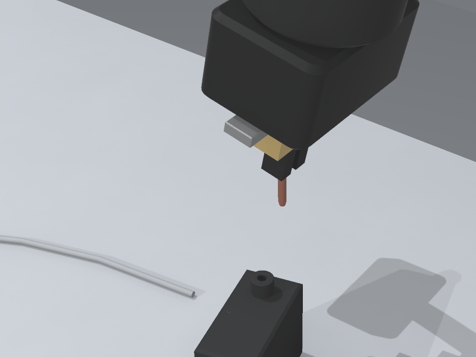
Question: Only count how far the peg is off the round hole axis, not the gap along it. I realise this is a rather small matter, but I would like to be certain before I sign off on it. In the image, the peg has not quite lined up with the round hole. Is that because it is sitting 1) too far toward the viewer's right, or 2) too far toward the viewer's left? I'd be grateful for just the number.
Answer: 1
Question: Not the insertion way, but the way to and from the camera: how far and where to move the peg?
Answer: 25 mm closer to the camera
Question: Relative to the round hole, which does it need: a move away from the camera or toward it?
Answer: toward
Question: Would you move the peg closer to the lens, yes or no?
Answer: Yes
